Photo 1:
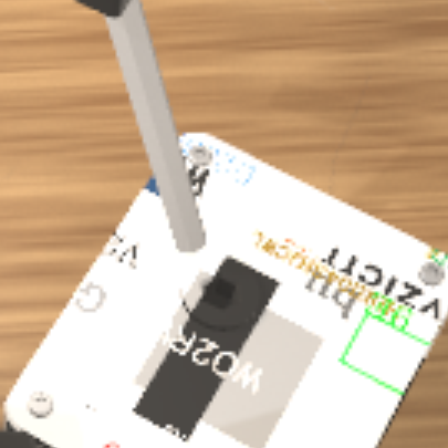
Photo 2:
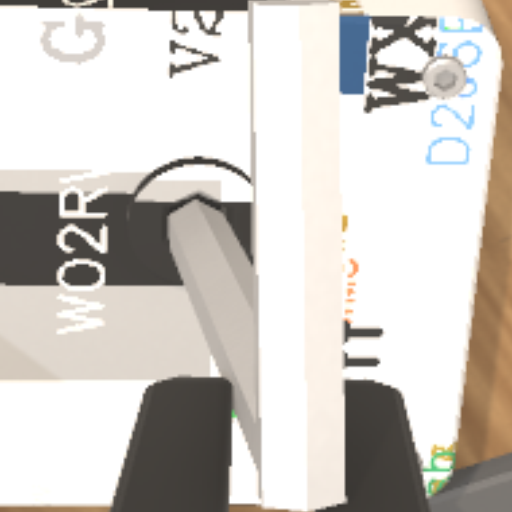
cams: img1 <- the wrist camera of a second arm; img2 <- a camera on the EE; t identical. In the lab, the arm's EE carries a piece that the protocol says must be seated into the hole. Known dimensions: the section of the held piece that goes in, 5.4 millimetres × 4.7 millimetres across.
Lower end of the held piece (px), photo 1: [191, 242]
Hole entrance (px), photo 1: [221, 292]
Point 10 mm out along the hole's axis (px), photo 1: [230, 265]
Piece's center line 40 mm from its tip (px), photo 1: [139, 64]
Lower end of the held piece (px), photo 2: [195, 229]
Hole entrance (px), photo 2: [197, 225]
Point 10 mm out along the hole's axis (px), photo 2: [203, 282]
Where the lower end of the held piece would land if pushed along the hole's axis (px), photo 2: [188, 159]
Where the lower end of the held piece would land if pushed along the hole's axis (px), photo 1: [181, 277]
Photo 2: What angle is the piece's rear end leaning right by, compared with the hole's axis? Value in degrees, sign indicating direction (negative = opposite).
+3.7
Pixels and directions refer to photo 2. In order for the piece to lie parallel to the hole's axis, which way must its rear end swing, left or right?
Left
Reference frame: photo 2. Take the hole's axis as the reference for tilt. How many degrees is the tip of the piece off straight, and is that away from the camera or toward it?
20.4°, away from the camera
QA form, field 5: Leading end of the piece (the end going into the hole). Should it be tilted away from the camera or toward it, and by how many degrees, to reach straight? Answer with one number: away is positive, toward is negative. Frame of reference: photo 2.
-20.4°
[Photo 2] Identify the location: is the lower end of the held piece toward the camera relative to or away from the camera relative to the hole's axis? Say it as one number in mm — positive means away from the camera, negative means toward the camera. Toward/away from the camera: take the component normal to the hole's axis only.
-7.0
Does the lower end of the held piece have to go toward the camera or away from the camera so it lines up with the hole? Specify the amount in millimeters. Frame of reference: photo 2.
Away, 7.0 mm
